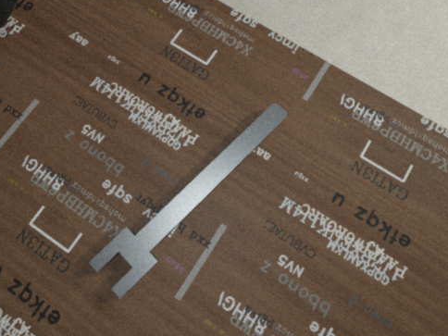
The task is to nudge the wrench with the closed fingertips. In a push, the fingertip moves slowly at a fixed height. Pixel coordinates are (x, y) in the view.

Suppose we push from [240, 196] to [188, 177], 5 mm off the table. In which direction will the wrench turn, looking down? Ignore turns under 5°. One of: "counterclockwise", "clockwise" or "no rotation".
counterclockwise

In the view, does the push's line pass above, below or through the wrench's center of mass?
Above it

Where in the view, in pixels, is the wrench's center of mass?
[190, 197]

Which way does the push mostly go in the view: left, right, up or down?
left
